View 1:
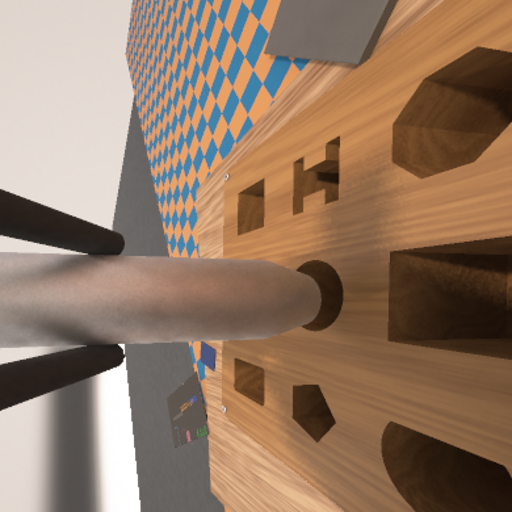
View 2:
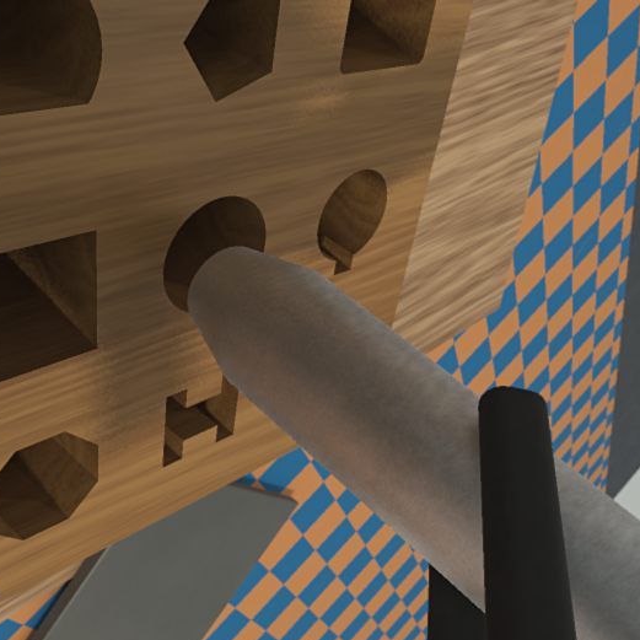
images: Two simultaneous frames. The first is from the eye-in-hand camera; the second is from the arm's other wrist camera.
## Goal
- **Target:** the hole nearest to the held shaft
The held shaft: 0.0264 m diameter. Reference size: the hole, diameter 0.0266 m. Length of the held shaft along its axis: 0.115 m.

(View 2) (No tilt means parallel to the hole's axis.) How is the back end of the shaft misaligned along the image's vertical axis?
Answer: Tilted down

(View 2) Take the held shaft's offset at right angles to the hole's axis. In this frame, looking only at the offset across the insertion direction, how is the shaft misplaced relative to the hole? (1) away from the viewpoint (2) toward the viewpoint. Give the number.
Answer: 2

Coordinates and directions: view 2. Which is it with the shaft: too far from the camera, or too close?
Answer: Too close to the camera, 6.2 mm.

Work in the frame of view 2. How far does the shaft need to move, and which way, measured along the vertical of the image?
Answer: 3.8 mm toward the top

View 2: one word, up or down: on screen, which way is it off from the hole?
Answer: down

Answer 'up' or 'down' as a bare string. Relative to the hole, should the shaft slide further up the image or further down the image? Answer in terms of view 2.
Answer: up

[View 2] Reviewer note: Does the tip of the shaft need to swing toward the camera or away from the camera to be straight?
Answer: The tip needs to swing 2.7° toward the camera.

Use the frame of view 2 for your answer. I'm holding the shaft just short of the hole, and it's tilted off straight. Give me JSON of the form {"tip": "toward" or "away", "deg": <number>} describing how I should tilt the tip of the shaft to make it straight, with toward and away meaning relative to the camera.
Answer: {"tip": "toward", "deg": 2.7}
